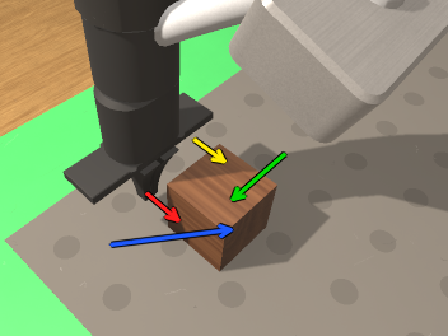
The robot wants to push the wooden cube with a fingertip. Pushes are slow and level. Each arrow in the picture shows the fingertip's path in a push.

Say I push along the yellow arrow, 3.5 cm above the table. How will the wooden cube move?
It slides, and turns clockwise by about 15° (seen from above).
